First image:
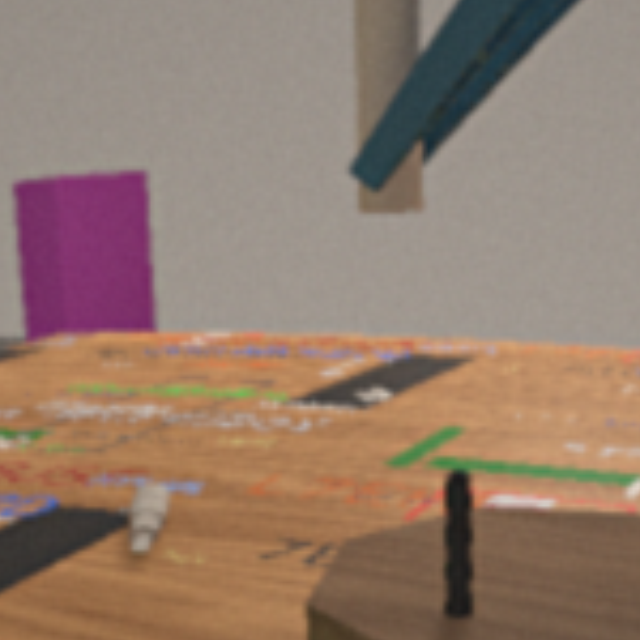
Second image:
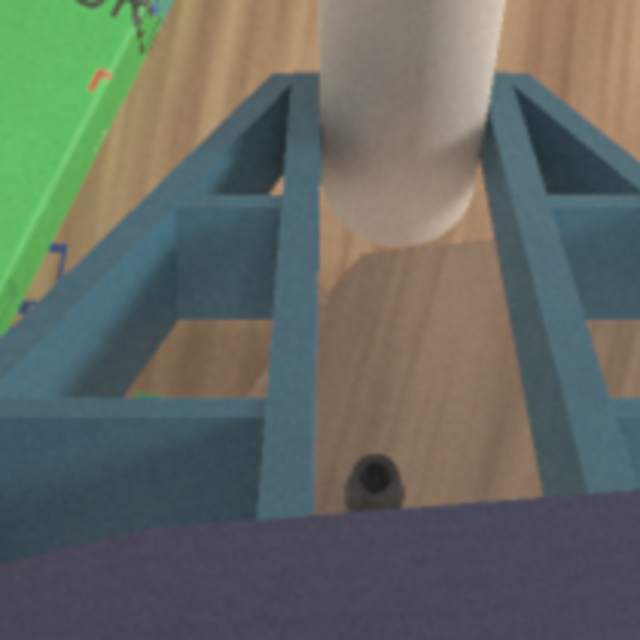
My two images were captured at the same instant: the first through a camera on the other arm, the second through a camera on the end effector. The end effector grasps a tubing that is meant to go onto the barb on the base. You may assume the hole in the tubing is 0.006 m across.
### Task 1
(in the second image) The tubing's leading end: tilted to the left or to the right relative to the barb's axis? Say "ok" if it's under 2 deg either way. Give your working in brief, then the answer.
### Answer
Leading end at [398, 175]
20 mm back along its center line: [406, 63]
If it were straight, that would be at [406, 63]
The difference has a component of 0.0 px to the left
At about 15.67 px/mm, that's 0.0 / 15.67 = 0.0 mm
Its top leans asin(0.0 / 20) = 0° that way
Final answer: ok
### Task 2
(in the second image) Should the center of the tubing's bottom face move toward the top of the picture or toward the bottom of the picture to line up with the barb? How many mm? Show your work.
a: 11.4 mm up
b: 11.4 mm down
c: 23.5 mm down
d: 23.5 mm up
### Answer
Leading end at [398, 175], barb at [375, 477]
Gap along the axis ≈ 46.1 mm
Pushed straight on, it lands at [384, 353]
Its miss has a component of 123.8 px toward the top of the picture
Scale that way ≈ 10.87 px/mm
Offset = 123.8 / 10.87 = 11.4 mm
Final answer: b
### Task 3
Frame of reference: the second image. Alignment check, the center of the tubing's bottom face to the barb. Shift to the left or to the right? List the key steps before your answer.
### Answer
Leading end at [398, 175], barb at [375, 477]
Gap along the axis ≈ 46.1 mm
Pushed straight on, it lands at [384, 353]
Its miss has a component of 10.3 px to the right
Scale that way ≈ 11.06 px/mm
Offset = 10.3 / 11.06 = 0.9 mm
Final answer: Left
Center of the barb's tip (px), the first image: [458, 473]
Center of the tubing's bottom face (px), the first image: [391, 211]
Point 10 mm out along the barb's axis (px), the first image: [457, 418]
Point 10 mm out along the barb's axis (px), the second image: [377, 450]
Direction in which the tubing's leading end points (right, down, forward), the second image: [0.00, 0.42, 0.91]
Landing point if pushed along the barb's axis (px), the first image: [397, 468]
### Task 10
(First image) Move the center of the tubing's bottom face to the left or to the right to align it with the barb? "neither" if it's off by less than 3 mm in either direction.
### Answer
Right
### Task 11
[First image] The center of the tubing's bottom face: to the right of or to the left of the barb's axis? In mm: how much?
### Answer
Left, 10.8 mm
